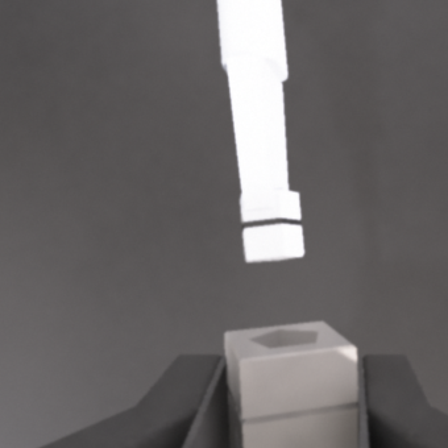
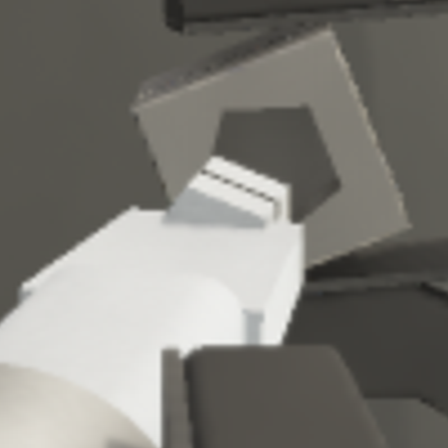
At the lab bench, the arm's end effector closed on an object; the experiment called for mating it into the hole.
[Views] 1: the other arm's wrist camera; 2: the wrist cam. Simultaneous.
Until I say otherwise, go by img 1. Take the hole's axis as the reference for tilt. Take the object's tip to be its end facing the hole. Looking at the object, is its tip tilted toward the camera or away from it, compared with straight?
toward
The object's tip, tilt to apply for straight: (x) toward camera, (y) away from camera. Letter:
y
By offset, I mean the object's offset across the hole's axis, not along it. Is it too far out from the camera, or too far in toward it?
Too far out from the camera, 3 mm.
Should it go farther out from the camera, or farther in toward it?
Farther in toward the camera, 3 mm.
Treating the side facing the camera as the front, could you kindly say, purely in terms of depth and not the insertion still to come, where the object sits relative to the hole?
Behind it
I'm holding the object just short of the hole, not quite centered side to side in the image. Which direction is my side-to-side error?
Leftward.
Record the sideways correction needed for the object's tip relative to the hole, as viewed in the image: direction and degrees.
Left, 2°
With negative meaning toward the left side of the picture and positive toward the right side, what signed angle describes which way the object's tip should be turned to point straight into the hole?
-2°
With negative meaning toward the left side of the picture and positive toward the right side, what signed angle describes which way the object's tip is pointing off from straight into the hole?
+2°
